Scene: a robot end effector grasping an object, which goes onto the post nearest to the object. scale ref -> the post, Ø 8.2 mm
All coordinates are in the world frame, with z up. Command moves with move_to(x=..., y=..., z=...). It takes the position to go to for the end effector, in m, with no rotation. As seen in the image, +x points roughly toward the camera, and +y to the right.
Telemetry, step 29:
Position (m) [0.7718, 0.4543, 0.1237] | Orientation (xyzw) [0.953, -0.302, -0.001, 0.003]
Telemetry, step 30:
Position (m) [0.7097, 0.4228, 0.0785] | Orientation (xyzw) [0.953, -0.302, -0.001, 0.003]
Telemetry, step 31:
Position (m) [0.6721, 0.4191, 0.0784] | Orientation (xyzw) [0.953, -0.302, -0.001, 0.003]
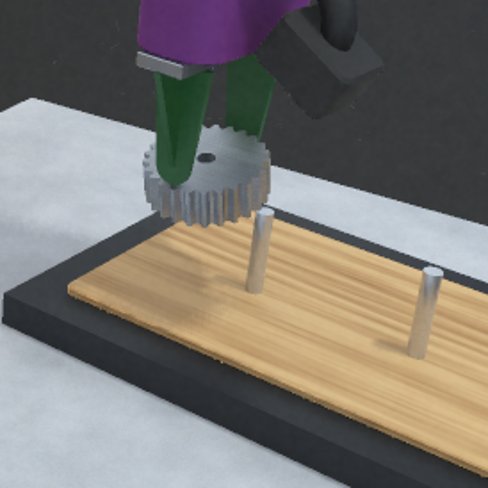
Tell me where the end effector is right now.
[0.6721, 0.4191, 0.0784]

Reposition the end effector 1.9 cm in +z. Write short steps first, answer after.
Now at [0.6721, 0.4191, 0.0784]
Move by [0.0000, 0.0000, 0.0190]
x: 0.6721 + 0.0000 = 0.6721
y: 0.4191 + 0.0000 = 0.4191
z: 0.0784 + 0.0190 = 0.0974
Answer: move_to(x=0.6721, y=0.4191, z=0.0974)

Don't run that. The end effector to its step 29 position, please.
move_to(x=0.7718, y=0.4543, z=0.1237)

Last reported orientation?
[0.953, -0.302, -0.001, 0.003]
